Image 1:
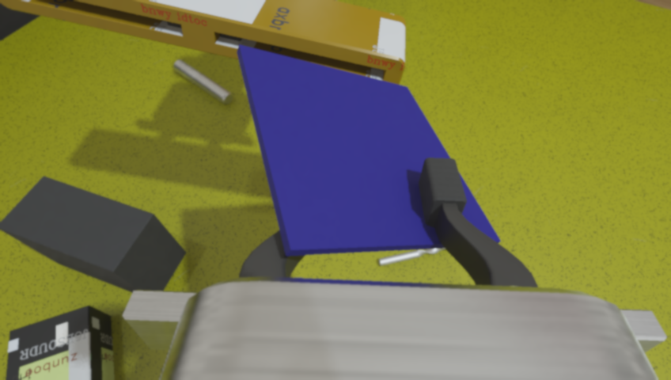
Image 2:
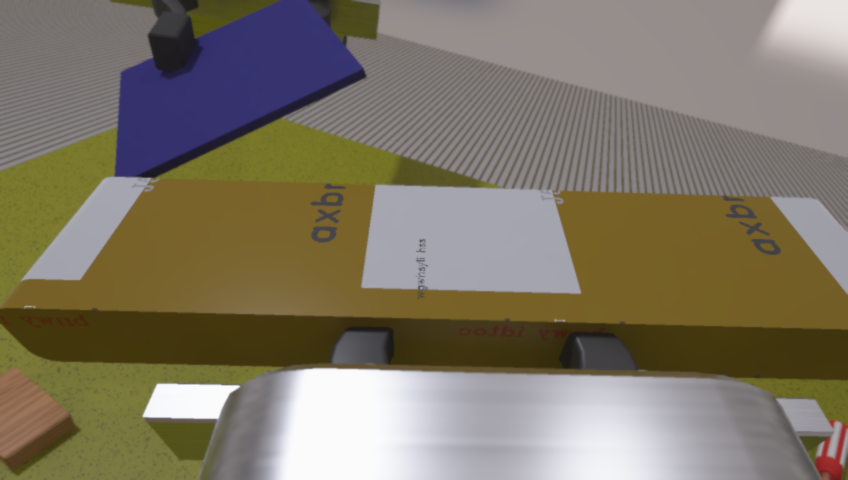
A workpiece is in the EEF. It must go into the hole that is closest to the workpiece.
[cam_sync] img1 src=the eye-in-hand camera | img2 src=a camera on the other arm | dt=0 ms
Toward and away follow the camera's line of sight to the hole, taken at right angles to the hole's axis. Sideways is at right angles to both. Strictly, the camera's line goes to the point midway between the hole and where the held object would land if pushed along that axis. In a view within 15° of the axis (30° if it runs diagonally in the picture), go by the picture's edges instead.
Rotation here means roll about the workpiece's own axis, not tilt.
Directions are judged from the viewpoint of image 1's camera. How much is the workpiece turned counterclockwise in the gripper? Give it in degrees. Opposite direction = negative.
-26
